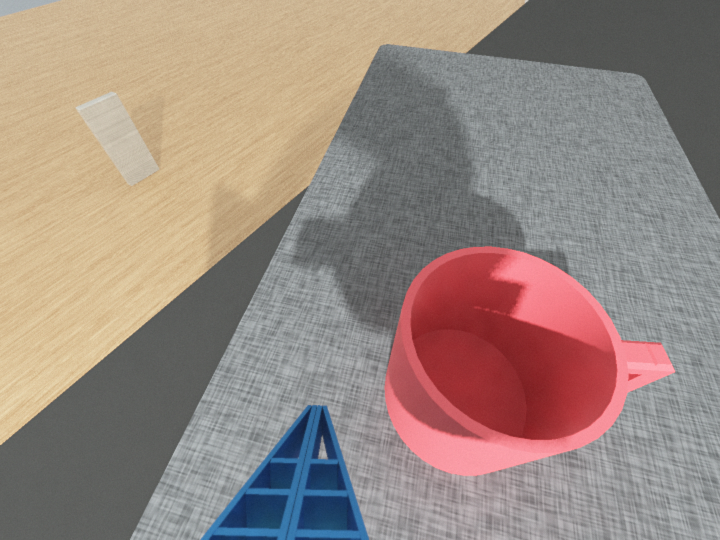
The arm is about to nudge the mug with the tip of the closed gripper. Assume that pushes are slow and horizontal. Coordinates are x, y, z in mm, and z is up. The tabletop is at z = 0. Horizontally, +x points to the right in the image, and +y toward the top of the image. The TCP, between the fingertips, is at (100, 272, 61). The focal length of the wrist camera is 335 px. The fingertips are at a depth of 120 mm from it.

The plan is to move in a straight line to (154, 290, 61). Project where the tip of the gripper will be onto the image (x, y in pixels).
(457, 371)

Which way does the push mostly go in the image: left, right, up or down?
right

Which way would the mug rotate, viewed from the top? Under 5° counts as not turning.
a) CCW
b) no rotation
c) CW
b

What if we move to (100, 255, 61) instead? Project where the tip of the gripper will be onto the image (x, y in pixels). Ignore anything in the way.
(313, 472)

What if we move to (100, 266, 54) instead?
(317, 440)

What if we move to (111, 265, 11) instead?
(347, 458)

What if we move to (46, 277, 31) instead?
(199, 422)

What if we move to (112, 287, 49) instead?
(349, 387)

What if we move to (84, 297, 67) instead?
(278, 346)

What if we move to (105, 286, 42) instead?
(335, 394)

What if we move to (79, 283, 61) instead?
(262, 388)
